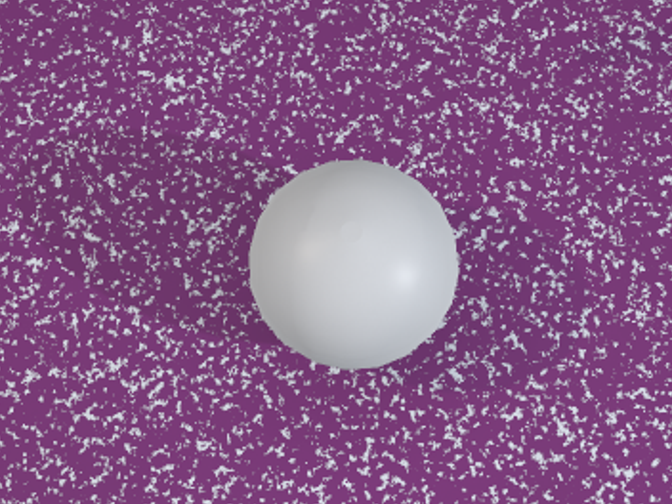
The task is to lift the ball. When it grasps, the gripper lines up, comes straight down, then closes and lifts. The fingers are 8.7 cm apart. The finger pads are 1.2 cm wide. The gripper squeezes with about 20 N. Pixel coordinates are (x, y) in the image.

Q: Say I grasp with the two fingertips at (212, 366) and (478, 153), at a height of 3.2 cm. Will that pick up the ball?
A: Yes.
